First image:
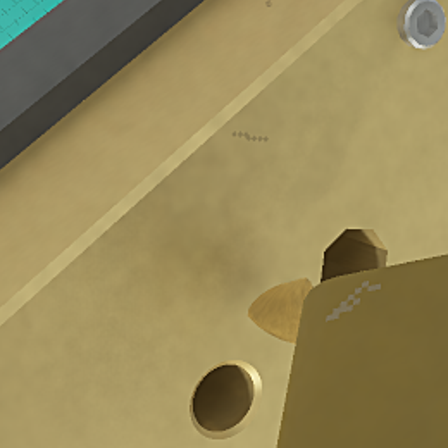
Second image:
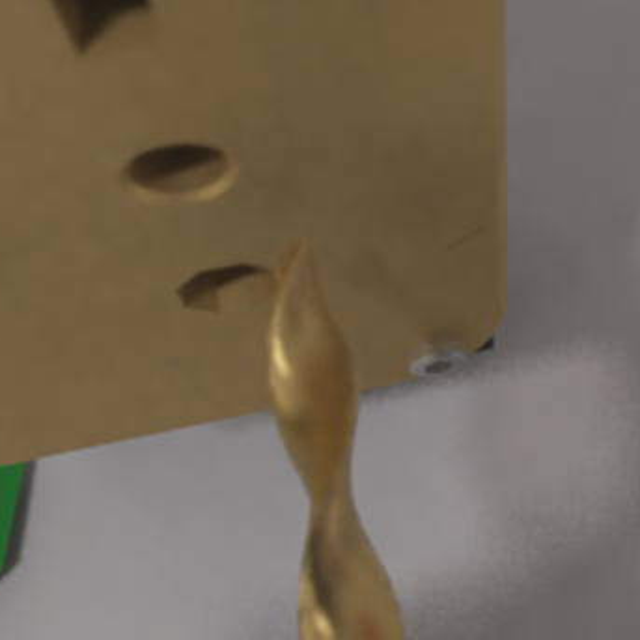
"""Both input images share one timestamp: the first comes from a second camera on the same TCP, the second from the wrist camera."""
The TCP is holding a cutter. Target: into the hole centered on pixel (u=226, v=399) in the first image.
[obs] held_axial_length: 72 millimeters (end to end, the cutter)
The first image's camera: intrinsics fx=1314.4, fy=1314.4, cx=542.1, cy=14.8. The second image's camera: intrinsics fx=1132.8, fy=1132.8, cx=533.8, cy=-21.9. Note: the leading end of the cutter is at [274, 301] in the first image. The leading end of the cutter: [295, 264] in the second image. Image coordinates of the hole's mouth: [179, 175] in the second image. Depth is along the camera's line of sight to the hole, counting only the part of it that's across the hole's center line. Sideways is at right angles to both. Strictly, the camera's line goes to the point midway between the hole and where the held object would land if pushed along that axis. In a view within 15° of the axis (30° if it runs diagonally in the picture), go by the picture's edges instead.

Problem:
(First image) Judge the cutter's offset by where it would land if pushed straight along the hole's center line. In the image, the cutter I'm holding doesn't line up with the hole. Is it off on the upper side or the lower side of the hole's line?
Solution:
upper
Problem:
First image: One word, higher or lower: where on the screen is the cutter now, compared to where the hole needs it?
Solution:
higher
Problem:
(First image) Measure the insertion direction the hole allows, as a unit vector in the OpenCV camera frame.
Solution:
[-0.65, -0.06, 0.75]
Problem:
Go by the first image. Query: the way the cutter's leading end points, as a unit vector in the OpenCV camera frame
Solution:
[-0.63, -0.02, 0.77]
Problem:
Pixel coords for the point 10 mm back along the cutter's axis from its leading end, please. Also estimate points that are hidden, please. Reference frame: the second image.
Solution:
[323, 444]
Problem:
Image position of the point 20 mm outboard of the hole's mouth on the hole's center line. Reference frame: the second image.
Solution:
[190, 598]
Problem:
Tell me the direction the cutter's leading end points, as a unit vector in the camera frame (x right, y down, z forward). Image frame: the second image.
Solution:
[-0.27, -0.75, 0.61]
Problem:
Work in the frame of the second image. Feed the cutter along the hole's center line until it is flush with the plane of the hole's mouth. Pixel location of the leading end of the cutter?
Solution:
[290, 217]
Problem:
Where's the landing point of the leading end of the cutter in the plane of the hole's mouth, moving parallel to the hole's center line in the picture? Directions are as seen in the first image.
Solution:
[255, 292]
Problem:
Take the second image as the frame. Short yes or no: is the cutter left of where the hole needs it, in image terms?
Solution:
No
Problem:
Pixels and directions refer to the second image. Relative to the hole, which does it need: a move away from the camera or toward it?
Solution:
toward
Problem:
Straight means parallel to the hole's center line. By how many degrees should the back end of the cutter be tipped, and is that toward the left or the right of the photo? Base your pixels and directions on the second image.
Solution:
3°, toward the left.
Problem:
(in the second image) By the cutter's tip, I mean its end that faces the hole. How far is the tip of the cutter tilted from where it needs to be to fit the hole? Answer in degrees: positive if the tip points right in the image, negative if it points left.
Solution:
-3°
